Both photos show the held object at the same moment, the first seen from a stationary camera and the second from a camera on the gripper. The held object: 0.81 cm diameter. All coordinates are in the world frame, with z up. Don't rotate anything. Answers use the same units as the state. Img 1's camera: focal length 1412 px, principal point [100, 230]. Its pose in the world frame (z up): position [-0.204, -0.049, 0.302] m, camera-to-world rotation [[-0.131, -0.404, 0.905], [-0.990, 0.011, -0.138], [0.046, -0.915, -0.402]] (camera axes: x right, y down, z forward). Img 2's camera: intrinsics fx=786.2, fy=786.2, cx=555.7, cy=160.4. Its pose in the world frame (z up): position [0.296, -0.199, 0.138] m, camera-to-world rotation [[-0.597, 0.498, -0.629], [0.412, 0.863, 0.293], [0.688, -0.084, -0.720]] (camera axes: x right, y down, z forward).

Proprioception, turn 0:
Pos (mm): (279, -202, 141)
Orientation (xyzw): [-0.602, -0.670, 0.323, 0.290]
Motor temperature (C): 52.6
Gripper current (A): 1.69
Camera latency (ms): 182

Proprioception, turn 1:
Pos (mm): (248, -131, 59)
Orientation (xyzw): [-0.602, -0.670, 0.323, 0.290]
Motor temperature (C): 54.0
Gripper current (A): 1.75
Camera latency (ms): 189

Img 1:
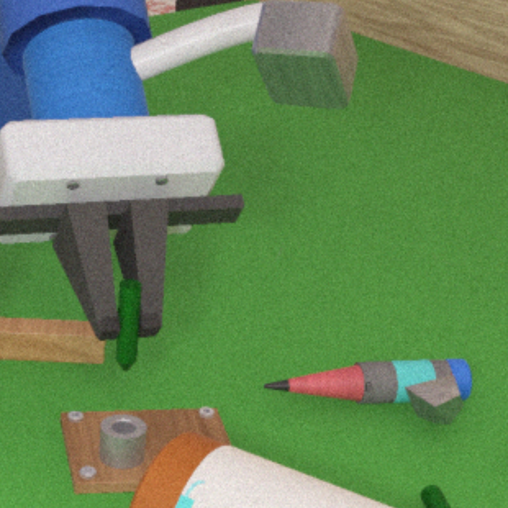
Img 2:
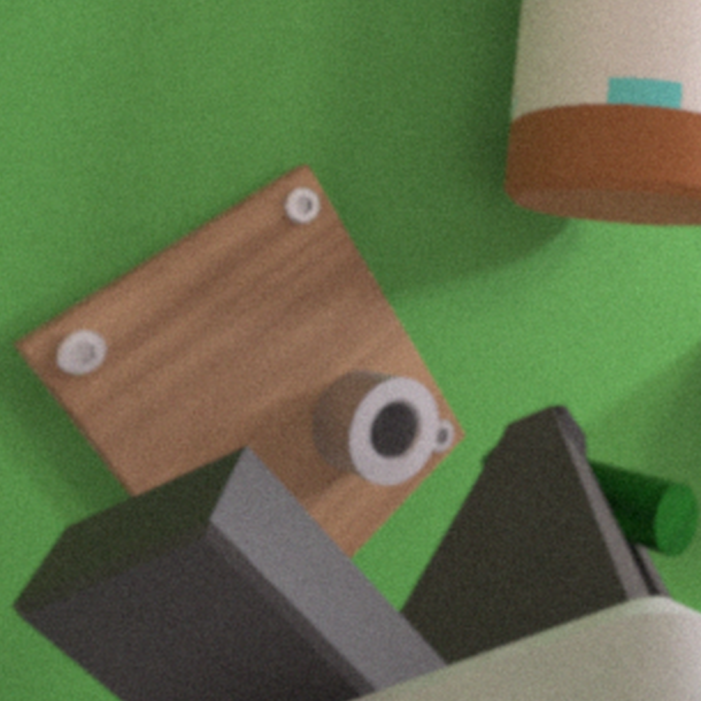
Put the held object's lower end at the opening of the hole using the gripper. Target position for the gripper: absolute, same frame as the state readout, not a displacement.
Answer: (248, -132, 35)
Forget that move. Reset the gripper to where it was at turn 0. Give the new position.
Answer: (279, -202, 141)
